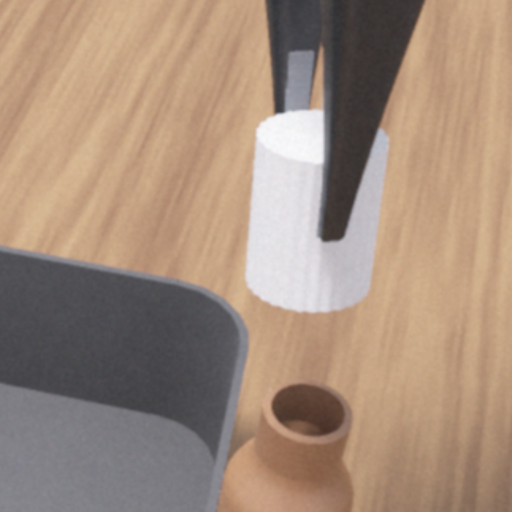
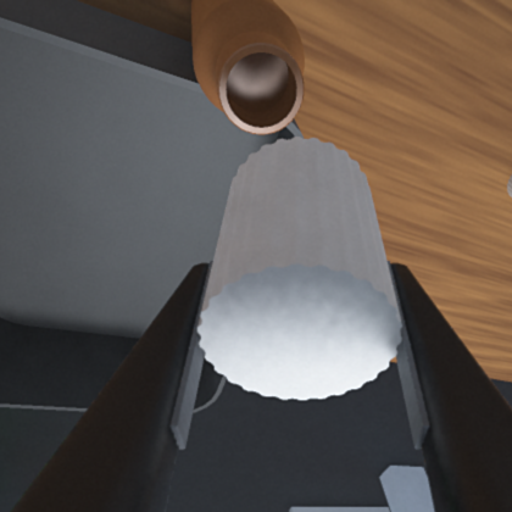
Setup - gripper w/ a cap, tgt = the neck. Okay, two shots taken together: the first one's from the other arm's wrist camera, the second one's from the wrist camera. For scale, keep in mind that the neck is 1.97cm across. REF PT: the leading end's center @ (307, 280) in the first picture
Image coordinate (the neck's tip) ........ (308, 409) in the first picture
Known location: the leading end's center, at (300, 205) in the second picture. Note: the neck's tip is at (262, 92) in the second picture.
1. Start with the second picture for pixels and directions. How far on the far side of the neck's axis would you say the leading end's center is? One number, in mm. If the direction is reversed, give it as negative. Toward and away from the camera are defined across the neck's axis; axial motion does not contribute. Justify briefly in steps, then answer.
The second picture: leading end at (300, 205), neck at (262, 92)
The first picture: leading end at (307, 280), neck at (308, 409)
Let g be the gap along the axis, d the offset away from the second picture's camera, and s the offset to the right in the second picture
s ≈ -1.2 mm
In the second picture it looks 18.7 mm out along the axis: 0.3 g + 0.95 d + 0.02 s = 18.7
In the first picture it looks 24.7 mm out along the axis: 0.72 g - 0.48 d - 0.5 s = 24.7
Solving: g = 38.5 mm, d = 7.5 mm
So: +7.5
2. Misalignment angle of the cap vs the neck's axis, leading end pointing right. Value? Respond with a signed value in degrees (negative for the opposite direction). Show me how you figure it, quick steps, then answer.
Leading end at (300, 205)
30 mm back along its center line: (300, 336)
If it were straight, that would be at (347, 328)
The difference has a component of 46.6 px left
At about 8.23 px/mm, that's 46.6 / 8.23 = 5.7 mm
Its tail end leans asin(5.7 / 30) = 11° that way, so its leading end points right
So: +11
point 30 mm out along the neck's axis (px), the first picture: (333, 306)
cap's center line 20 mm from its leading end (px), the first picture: (316, 189)
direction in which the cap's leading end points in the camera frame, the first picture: [0.00, 0.84, 0.55]
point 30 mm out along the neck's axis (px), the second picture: (283, 144)
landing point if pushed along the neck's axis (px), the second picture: (269, 125)
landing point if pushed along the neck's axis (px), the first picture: (276, 416)
